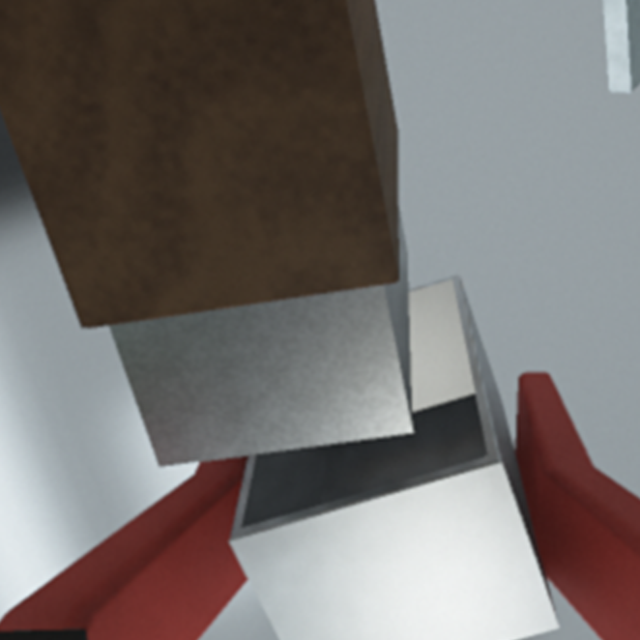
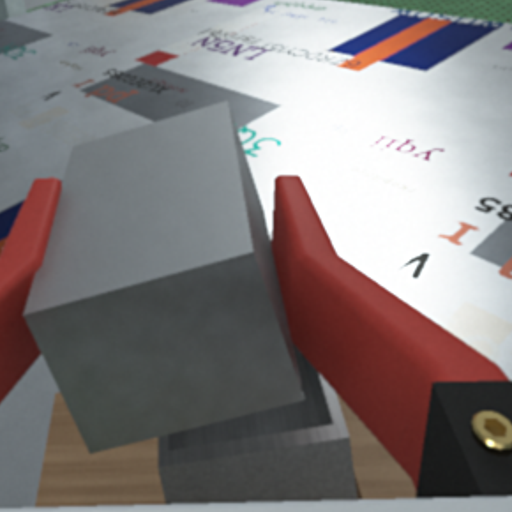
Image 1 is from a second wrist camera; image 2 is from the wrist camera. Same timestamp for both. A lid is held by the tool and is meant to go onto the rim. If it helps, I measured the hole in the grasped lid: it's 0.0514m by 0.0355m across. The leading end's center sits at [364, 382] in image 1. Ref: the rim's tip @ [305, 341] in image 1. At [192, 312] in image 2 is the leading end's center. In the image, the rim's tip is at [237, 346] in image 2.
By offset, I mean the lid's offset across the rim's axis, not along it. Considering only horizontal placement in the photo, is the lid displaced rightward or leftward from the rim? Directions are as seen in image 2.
It's displaced leftward.

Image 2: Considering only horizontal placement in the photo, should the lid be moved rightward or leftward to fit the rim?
It should be moved rightward.

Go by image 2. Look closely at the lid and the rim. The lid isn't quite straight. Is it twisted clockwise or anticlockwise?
clockwise

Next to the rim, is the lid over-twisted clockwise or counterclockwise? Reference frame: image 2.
clockwise

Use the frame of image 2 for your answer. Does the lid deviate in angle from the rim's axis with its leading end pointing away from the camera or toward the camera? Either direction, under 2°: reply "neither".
neither
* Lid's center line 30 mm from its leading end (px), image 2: [146, 193]
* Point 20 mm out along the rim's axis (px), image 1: [329, 438]
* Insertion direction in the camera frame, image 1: [-0.16, -0.92, -0.37]
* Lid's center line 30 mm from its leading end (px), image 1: [419, 517]
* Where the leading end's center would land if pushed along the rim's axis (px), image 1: [354, 332]
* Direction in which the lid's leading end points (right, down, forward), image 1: [-0.31, -0.89, -0.32]
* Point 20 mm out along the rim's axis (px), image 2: [223, 266]

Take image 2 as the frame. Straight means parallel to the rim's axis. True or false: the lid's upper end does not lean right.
true
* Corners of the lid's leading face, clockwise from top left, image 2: [116, 252], [264, 211], [305, 401], [90, 455]
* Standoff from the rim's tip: 9.9 mm
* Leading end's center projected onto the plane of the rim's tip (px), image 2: [199, 351]
